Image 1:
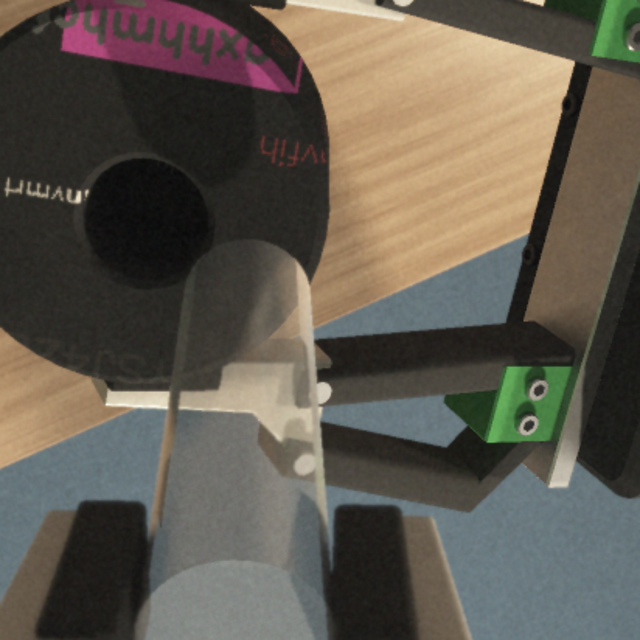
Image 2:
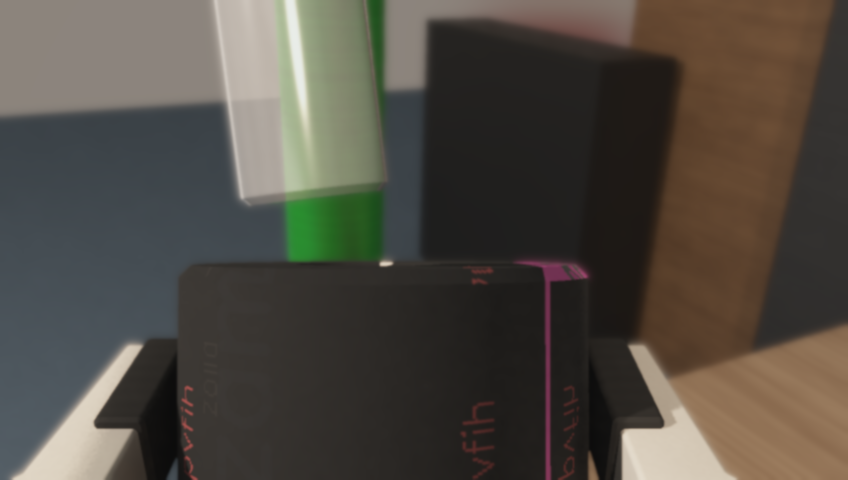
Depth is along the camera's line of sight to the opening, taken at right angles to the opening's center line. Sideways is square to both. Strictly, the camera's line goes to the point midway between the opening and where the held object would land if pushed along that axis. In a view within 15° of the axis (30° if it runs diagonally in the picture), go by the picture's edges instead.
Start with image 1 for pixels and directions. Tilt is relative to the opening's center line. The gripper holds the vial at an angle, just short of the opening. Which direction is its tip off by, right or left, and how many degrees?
Left, 5 degrees

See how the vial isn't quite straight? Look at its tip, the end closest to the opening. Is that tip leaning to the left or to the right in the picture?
Left

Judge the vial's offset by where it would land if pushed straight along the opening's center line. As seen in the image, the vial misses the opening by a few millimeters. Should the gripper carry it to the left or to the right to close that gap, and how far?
To the left, 18.1 mm

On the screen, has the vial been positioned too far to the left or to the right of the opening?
It has been positioned too far to the right.

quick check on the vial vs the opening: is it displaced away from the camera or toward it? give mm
away from the camera, 2.0 mm

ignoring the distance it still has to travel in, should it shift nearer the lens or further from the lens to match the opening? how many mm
nearer the lens, 2.0 mm

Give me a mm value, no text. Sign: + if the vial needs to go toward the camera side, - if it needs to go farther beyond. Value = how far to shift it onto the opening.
2.0

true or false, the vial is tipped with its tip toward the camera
true
